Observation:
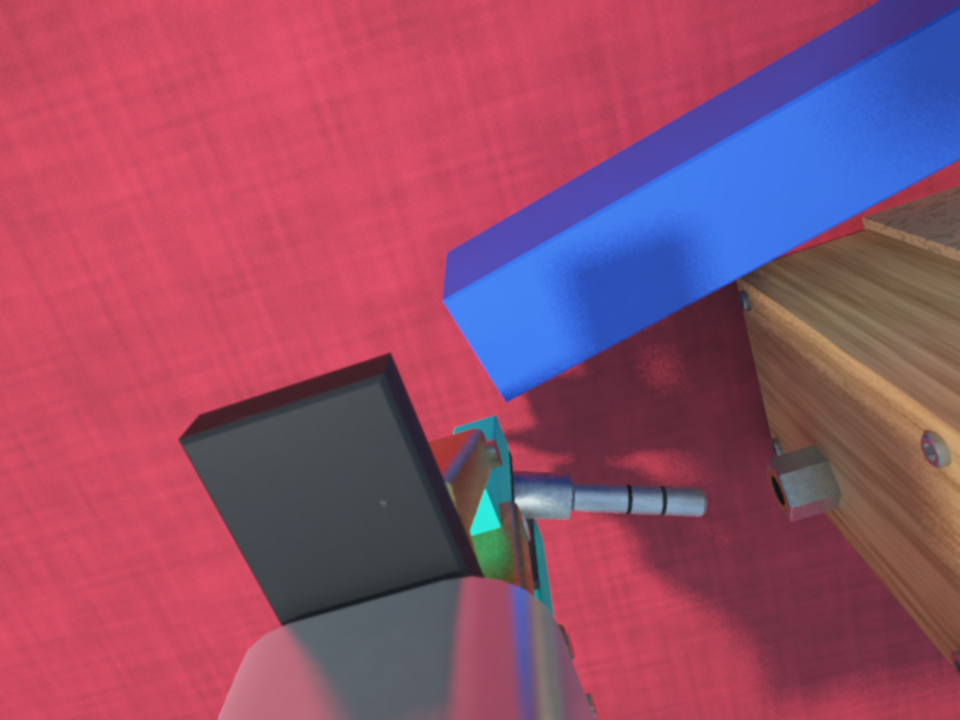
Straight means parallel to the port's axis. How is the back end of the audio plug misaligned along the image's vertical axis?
Tilted up
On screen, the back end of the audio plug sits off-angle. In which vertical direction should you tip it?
Down
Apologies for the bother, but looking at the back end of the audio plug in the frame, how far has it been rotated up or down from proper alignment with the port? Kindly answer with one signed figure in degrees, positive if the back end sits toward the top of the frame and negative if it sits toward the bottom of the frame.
+18°
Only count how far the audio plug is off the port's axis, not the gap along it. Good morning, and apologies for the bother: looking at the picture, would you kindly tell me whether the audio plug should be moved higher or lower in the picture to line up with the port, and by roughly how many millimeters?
Lower, by 2.1 mm
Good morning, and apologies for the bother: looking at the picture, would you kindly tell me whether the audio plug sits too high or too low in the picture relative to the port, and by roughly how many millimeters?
Too high, by 2.1 mm
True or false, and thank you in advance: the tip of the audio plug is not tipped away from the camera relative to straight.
False
